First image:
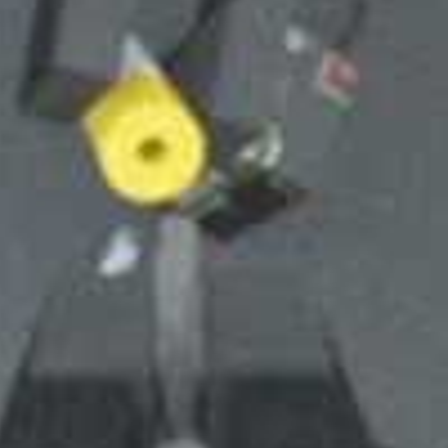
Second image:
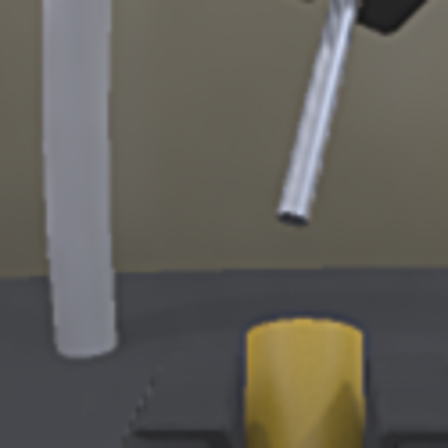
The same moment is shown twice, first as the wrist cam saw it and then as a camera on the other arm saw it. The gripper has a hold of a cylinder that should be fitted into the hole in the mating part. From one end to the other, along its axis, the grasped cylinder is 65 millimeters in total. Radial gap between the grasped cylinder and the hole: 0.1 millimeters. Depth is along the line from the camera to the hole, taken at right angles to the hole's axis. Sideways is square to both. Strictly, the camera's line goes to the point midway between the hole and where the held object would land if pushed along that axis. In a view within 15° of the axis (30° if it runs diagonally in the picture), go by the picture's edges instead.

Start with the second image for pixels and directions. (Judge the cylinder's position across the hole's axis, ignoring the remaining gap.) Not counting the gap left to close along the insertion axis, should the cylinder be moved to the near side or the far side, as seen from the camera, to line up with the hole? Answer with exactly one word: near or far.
near
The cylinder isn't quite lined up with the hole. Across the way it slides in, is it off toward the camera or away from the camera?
away
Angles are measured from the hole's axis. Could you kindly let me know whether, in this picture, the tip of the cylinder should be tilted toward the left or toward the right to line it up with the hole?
The tip should be tilted toward the right.
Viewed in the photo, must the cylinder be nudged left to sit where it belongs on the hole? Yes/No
No
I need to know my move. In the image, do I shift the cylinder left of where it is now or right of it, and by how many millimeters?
Right of it, 2 mm
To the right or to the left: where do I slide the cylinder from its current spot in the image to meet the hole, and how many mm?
To the right, 2 mm
